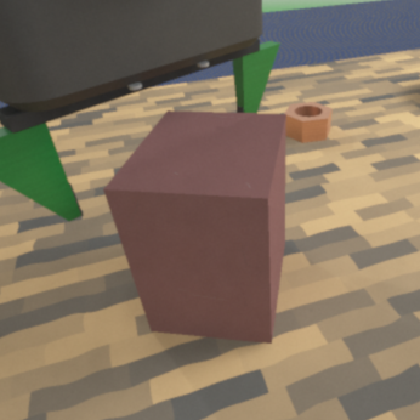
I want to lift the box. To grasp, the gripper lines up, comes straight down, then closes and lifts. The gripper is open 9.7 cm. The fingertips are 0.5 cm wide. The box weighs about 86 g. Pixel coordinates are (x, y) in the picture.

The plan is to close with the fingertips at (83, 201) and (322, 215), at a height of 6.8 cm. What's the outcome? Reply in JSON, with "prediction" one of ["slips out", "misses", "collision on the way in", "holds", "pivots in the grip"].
{"prediction": "holds"}
